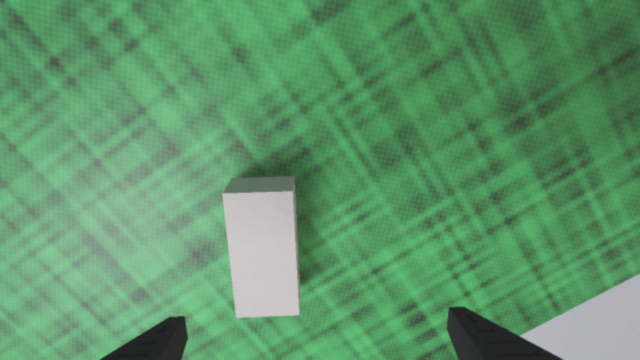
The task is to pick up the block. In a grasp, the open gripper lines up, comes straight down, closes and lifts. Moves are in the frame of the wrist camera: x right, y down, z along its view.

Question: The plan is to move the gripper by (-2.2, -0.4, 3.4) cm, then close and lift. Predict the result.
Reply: The fingers miss it, and close on air.
